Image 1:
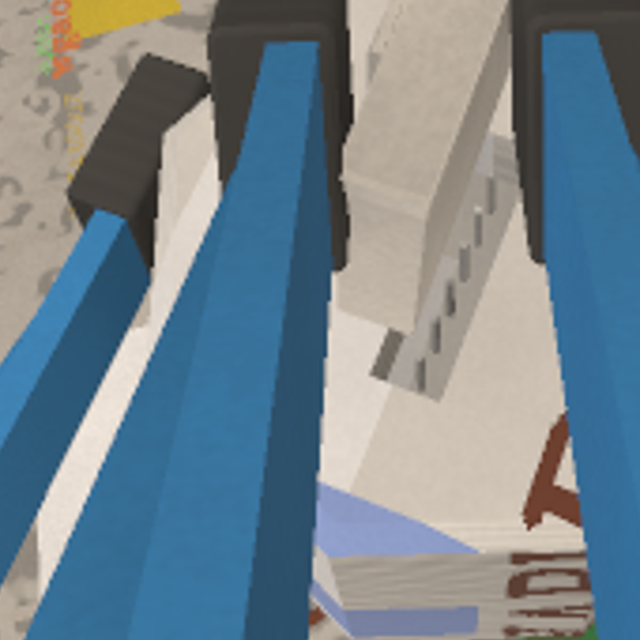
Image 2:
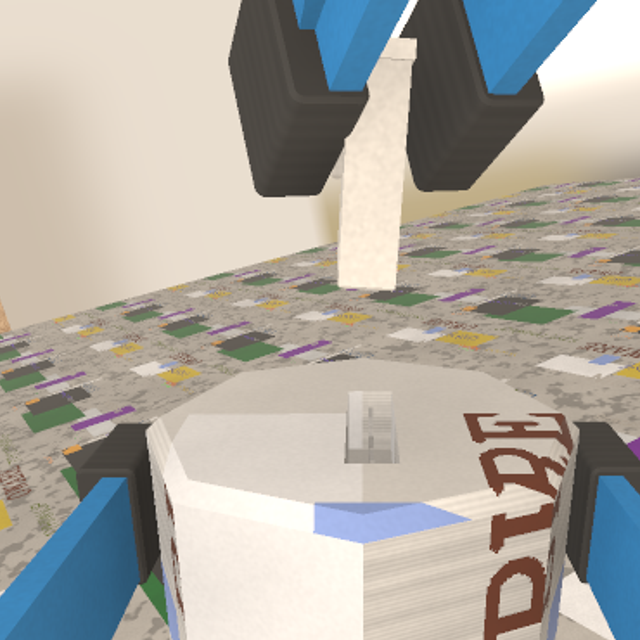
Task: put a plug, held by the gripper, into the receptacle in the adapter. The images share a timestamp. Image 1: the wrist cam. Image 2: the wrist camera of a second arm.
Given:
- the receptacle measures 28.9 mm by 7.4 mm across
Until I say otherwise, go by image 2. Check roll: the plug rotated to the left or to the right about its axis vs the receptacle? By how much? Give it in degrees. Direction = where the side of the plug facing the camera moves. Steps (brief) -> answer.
Across its leading end, its midline runs from (337, 271) to (386, 274)
Matched to the receptacle, that would run from (337, 271) to (387, 274)
So it's rolled about 2° to the right
=> 2 degrees right
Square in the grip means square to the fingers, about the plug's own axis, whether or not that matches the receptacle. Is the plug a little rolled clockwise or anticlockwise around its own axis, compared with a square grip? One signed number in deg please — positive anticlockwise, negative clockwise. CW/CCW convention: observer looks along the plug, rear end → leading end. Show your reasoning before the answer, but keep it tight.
Across its leading end, its midline runs from (337, 271) to (386, 274)
Square in the fingers, that would run from (339, 272) to (384, 272)
So it's rolled about 21° clockwise
=> -21
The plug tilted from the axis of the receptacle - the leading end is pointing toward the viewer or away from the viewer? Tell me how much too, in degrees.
2 degrees toward
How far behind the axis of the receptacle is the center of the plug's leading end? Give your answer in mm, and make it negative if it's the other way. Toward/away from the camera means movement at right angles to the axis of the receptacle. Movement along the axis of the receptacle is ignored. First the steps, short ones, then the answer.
Image 2: leading end at (362, 272), receptacle at (371, 422)
Image 1: leading end at (429, 180), receptacle at (456, 257)
Let g be the gap along the axis, d the offset away from image 2's camera, and s the offset to the right in image 2
s ≈ -1.2 mm
In image 2 it looks 20.3 mm out along the axis: 0.93 g + 0.37 d = 20.3
In image 1 it looks 6.6 mm out along the axis: 0.39 g + 0.86 d - 0.34 s = 6.6
Solving: g = 23.1 mm, d = -3.3 mm
=> -3.3
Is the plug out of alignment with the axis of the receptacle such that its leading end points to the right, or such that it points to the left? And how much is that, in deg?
4 degrees left
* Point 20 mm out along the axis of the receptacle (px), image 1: (455, 169)
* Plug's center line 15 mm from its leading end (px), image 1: (439, 97)
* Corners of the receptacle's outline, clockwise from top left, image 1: (471, 126), (537, 148), (440, 402), (369, 375)
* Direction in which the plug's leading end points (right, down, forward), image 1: [-0.04, 0.58, 0.82]
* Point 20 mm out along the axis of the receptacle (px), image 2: (371, 291)
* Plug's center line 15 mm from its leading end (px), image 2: (369, 155)
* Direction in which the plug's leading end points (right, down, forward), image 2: [-0.06, 0.94, 0.33]
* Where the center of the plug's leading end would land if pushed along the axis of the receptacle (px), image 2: (362, 431)
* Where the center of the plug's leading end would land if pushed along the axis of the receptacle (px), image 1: (433, 281)
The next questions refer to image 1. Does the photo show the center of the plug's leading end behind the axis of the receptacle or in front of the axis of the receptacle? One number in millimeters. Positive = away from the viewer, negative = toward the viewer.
-2.5
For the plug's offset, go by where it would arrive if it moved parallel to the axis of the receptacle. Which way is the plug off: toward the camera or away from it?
Toward the camera, 2.5 mm.
